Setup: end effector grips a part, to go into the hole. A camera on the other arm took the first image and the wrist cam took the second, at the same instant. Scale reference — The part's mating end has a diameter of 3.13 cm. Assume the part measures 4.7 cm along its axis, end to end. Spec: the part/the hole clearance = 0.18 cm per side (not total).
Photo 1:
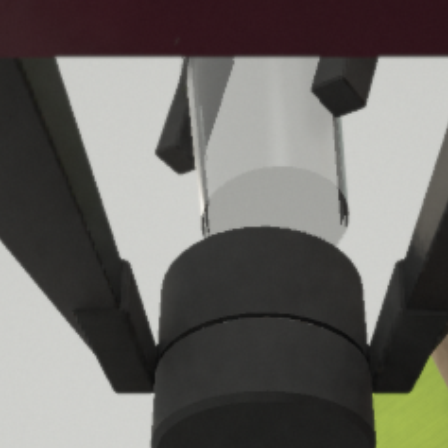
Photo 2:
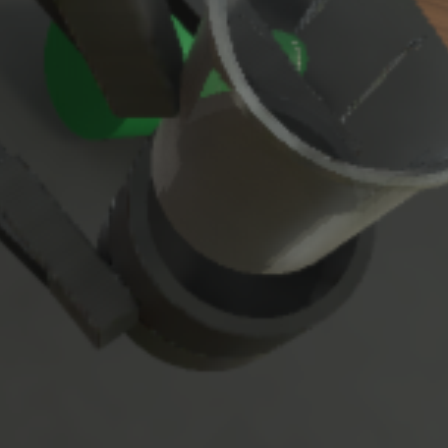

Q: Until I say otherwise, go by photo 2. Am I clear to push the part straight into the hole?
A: No. Tilt the part's rear end 3.1 deg toward the bottom of the picture, pivoting on its tip. Shift the part 4.3 mm right. Then guide it straight in.
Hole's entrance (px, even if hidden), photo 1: (262, 297)
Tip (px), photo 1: (275, 223)
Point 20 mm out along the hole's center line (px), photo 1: (261, 224)
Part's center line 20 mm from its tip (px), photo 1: (269, 155)
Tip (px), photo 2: (258, 171)
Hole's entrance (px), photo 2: (256, 210)
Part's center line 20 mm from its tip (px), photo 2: (301, 117)
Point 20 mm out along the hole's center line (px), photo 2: (291, 172)
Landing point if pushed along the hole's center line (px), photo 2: (230, 203)
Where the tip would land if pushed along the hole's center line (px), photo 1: (276, 287)

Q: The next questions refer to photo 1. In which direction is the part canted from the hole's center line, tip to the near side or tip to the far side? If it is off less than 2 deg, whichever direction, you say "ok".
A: ok
